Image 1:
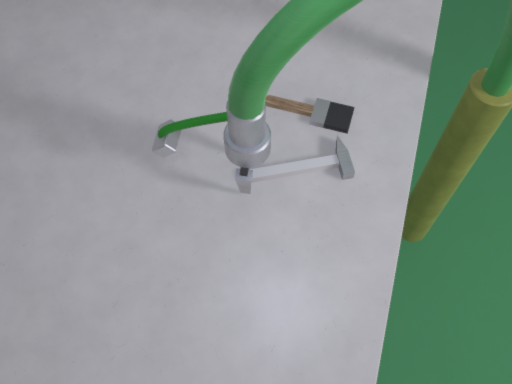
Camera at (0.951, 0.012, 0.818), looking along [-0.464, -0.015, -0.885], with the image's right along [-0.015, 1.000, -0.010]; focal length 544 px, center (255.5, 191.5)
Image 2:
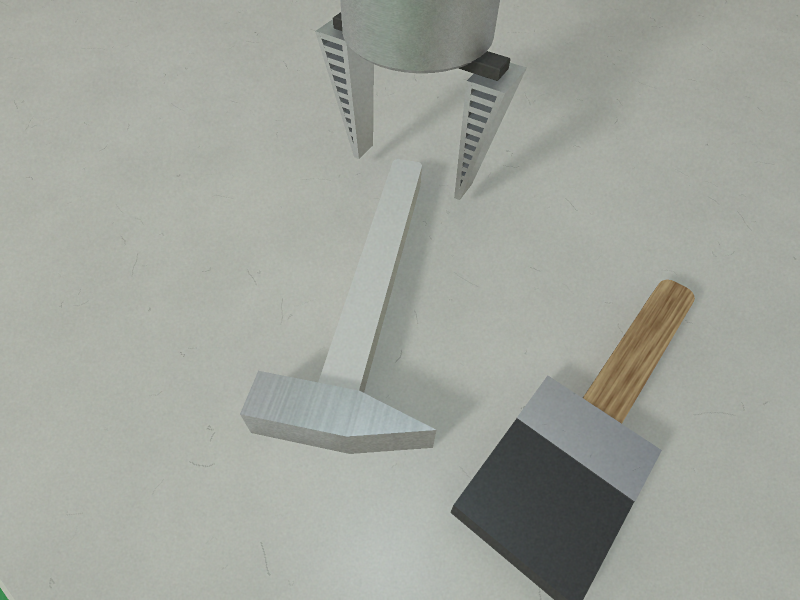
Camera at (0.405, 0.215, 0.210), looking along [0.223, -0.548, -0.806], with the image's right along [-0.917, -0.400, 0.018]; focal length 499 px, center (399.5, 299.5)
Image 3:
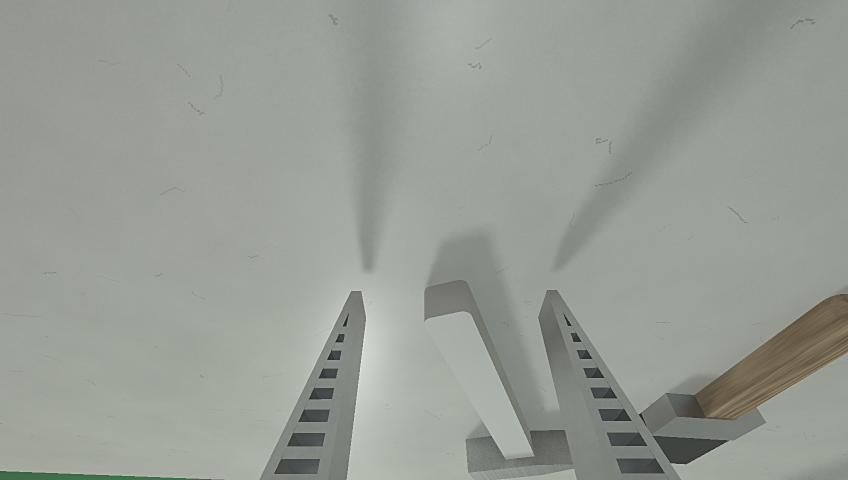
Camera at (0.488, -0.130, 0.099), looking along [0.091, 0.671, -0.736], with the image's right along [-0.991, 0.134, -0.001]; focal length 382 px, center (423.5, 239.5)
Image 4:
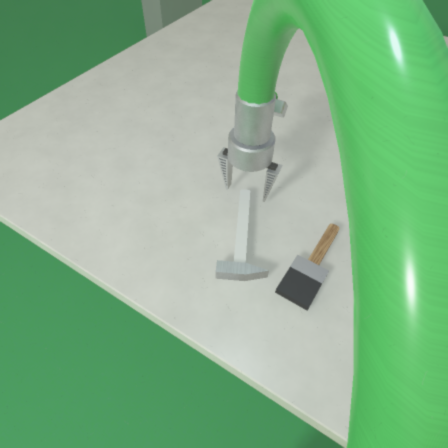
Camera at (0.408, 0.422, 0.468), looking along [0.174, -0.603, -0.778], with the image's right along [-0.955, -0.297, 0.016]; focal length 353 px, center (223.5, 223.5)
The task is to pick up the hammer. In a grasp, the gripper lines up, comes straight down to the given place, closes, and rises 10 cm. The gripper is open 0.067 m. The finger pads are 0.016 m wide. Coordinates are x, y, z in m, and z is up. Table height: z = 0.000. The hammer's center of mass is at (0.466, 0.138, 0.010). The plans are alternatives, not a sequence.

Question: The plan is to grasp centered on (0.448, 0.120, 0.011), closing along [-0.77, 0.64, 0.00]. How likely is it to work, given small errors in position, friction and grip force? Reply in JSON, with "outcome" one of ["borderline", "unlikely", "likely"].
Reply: {"outcome": "unlikely"}

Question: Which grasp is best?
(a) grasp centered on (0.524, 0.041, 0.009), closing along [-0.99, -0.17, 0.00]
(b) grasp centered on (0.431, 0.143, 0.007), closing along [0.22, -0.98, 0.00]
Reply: (b)

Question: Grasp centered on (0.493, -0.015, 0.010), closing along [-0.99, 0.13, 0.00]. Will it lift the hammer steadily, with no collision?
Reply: No.

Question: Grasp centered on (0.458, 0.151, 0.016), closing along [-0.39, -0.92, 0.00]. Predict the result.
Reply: It's held firmly, and lifts cleanly.

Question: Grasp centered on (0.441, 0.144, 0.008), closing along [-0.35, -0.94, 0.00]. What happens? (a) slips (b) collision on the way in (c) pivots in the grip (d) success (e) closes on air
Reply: d
